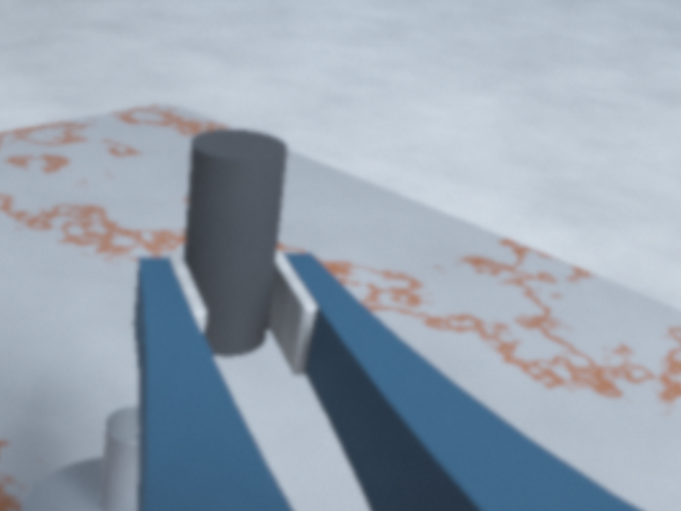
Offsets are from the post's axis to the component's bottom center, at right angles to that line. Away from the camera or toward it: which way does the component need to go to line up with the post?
toward
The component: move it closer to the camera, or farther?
Closer
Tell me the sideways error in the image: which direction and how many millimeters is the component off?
Right, 11.5 mm
